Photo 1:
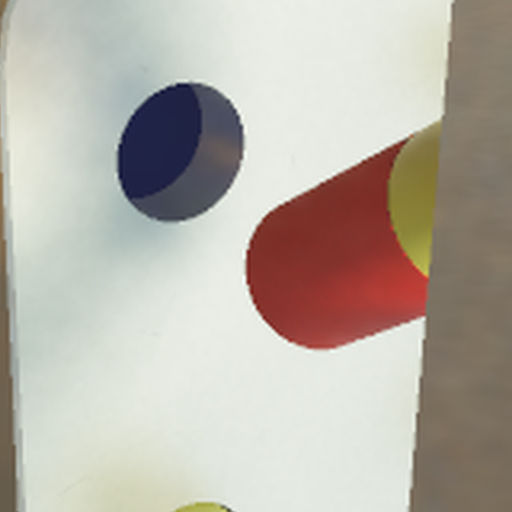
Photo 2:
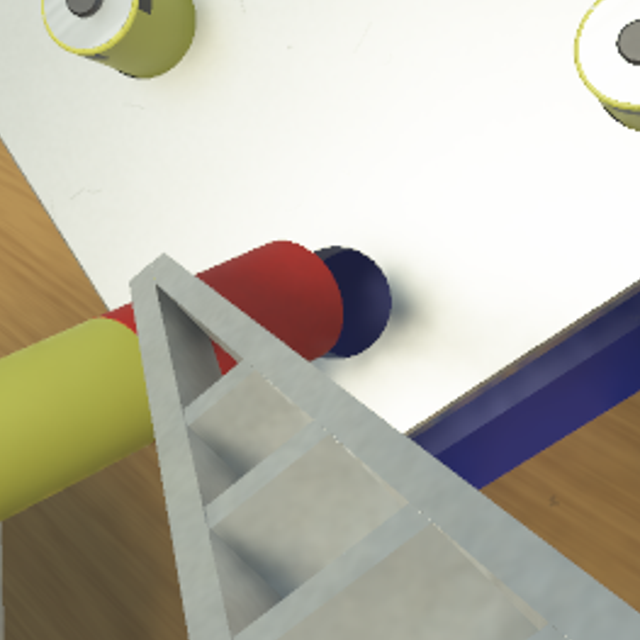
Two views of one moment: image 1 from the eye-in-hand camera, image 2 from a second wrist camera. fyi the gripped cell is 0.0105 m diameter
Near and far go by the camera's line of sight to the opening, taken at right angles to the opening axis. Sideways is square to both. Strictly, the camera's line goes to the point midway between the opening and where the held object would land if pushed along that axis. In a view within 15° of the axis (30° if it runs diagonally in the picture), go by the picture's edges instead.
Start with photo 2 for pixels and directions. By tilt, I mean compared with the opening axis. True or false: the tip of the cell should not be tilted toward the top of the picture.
True
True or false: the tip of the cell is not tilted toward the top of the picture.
False
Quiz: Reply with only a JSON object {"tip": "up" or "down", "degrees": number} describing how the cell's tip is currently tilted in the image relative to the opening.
{"tip": "up", "degrees": 20}
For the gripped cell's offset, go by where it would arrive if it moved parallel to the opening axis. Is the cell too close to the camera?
Yes.
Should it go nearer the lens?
No
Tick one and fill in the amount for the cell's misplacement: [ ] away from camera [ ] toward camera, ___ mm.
Toward camera, 3.2 mm
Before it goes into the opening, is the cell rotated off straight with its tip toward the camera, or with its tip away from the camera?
It's rotated with its tip toward the camera.
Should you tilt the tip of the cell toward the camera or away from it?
away
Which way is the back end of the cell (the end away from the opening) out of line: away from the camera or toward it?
Away from the camera
